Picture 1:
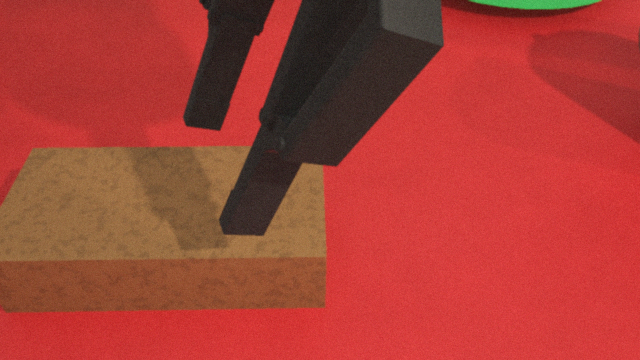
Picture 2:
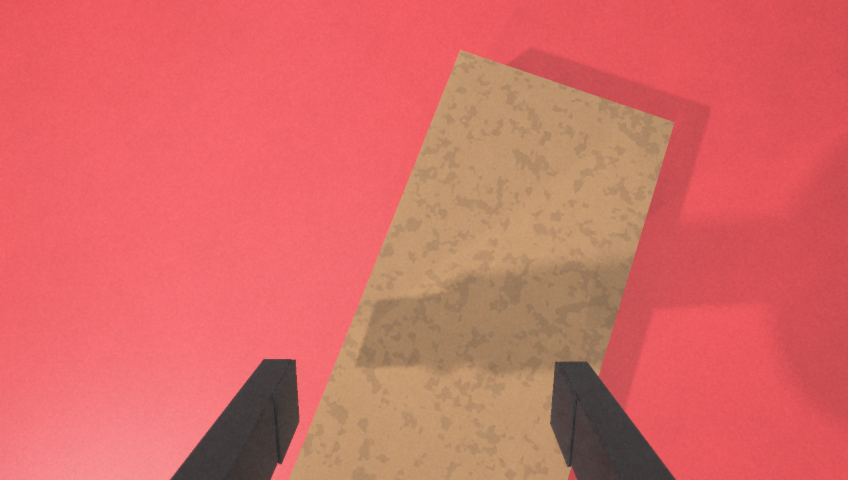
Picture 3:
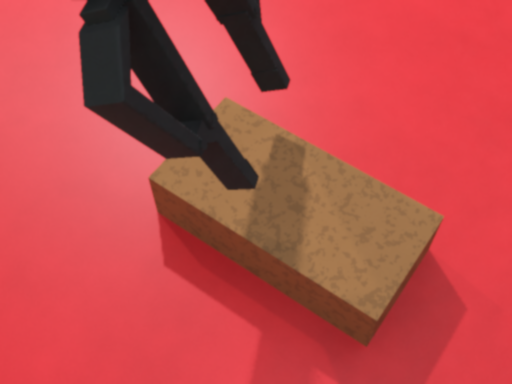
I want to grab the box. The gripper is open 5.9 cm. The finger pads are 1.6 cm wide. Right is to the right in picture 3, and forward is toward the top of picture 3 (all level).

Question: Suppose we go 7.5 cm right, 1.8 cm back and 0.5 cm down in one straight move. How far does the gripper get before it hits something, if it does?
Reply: All the way
